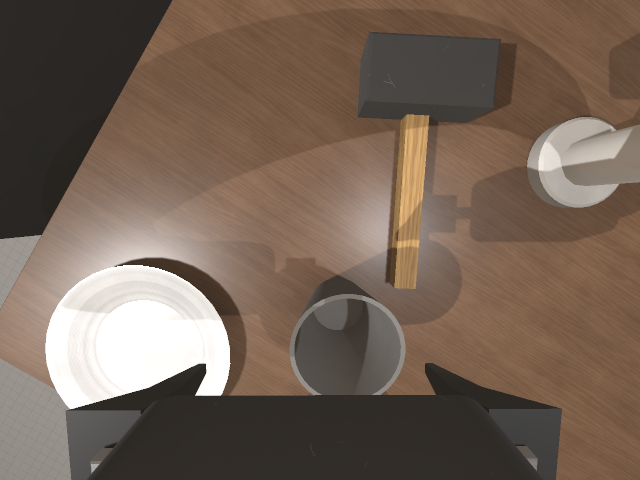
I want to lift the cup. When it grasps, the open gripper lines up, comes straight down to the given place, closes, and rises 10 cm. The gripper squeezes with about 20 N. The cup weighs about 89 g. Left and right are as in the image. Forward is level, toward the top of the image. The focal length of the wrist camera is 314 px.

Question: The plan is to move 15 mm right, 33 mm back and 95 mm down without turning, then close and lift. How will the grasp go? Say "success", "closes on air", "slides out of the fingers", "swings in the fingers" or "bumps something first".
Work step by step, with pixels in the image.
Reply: Open fingertips: (268, 346) and (402, 346)
Their height above the table: 95 mm
Way in: clear.
The fingers overlap it by 16 mm from their tips.
Width at the pads: 86 mm
Once gripped, the pads press on it head-on.
Weight: about 89 g
Center of mass: (341, 322), 9 mm horizontally from the middle of where it's gripped
The pads can hold that.
Answer: success
